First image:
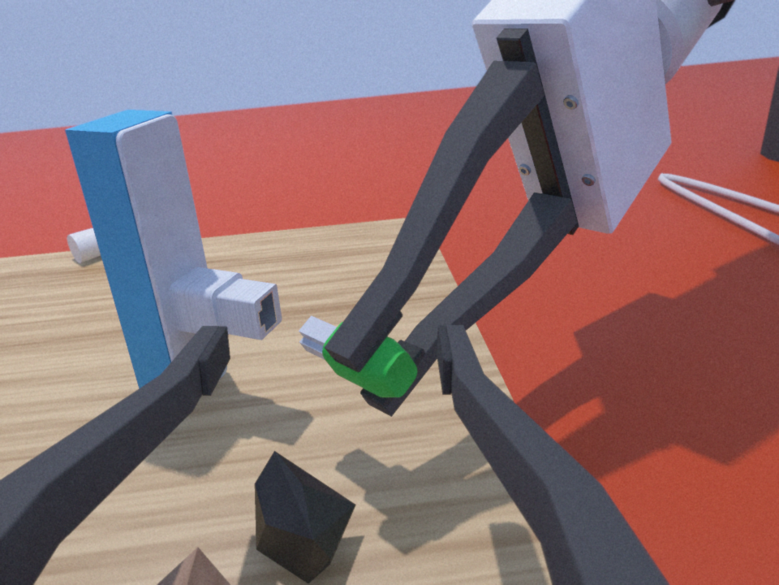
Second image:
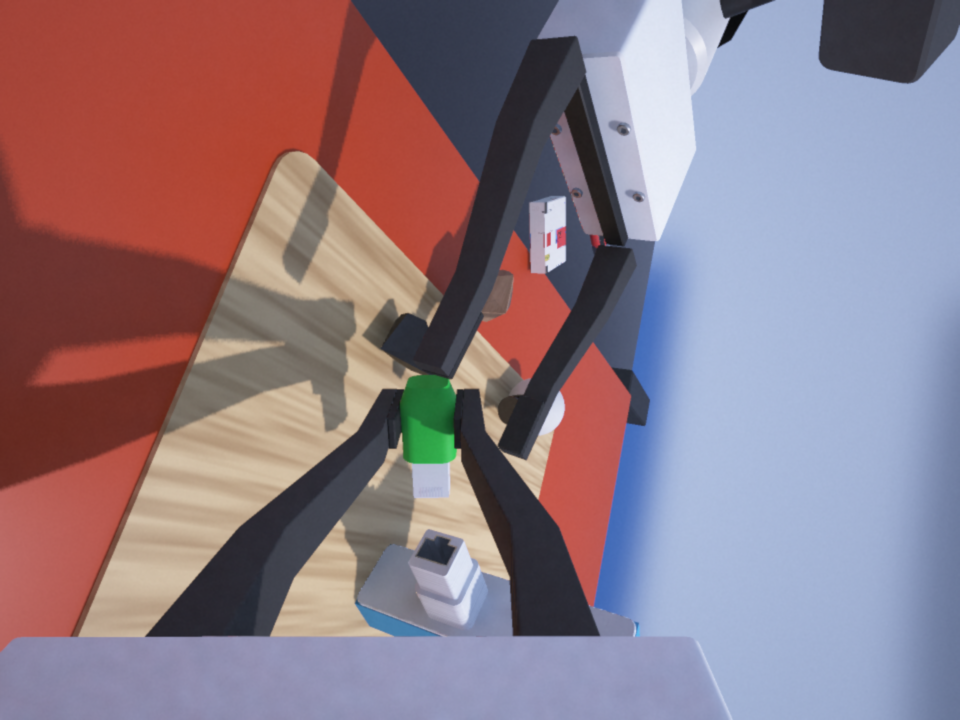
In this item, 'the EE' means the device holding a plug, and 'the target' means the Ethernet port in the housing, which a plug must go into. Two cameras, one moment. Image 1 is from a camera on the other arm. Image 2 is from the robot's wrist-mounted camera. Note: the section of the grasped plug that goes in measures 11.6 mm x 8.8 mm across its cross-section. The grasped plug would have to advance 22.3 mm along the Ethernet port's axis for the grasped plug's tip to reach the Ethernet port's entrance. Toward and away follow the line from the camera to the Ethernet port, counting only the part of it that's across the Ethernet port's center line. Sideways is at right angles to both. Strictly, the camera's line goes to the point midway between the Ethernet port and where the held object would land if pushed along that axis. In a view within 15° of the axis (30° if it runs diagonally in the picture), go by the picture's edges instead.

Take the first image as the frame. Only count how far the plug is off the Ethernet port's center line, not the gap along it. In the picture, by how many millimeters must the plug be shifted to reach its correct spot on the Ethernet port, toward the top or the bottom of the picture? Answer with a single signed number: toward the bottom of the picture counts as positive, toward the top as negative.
-4.7 mm
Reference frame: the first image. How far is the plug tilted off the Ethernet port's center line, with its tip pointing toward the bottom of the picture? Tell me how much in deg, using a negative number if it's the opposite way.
-10
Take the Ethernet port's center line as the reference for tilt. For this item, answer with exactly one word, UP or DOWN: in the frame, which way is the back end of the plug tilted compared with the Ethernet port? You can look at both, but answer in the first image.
DOWN
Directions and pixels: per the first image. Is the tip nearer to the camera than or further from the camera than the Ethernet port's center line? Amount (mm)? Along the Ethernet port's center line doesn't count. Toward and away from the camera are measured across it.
7.3 mm nearer
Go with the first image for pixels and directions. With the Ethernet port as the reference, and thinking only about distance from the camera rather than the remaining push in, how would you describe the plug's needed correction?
Further from the camera
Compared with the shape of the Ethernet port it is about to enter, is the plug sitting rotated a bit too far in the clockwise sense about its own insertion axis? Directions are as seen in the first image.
No
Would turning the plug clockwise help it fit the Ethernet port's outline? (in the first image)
Yes.
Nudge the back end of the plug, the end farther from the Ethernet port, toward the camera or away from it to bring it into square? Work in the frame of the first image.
Away from it
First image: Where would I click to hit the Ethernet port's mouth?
(268, 311)
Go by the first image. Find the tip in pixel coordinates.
(312, 333)
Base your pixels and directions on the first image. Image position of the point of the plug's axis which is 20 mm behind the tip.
(354, 352)
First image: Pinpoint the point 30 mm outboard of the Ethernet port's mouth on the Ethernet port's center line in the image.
(344, 324)
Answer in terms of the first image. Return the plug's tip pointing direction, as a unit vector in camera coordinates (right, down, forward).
[-0.72, -0.26, 0.64]
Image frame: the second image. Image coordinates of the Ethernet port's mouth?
(436, 551)
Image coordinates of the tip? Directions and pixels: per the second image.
(432, 492)
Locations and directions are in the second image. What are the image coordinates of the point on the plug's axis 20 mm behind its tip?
(430, 439)
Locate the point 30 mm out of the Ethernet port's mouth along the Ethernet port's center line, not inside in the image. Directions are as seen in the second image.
(413, 498)
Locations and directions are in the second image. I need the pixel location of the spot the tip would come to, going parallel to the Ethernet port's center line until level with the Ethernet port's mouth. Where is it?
(447, 531)
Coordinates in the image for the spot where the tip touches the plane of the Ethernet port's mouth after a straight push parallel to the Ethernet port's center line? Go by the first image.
(255, 323)
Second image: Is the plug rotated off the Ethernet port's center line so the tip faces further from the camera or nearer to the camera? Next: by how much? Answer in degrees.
14 deg nearer
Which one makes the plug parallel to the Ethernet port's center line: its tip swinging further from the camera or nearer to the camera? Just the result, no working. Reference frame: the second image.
Further
